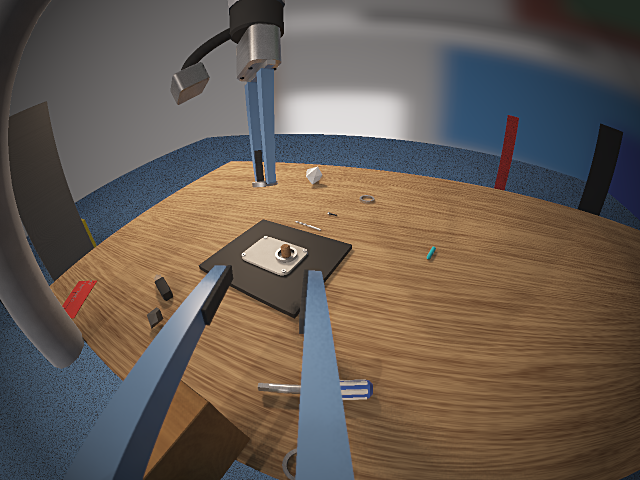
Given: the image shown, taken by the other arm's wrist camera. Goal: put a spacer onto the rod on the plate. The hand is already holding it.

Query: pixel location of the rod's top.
(285, 245)

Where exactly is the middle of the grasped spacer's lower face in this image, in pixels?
(265, 185)

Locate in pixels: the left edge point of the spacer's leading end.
(252, 187)

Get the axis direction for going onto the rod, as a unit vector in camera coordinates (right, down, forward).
[0.04, 0.83, 0.56]

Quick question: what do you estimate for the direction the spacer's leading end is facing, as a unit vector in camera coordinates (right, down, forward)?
[0.06, 0.95, 0.32]

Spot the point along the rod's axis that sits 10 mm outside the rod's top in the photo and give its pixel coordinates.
(284, 239)

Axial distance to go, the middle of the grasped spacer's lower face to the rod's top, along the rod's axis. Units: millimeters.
84.0 mm

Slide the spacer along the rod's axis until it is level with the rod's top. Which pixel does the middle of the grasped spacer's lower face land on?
(274, 245)

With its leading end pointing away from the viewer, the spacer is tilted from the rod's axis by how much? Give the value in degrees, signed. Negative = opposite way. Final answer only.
-15

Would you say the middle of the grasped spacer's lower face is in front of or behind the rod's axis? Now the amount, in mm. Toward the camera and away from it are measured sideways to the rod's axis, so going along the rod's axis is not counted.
Can't tell exactly from this view: somewhere between 1.0 mm in front and 9.0 mm behind. A closer look or another angle would help.
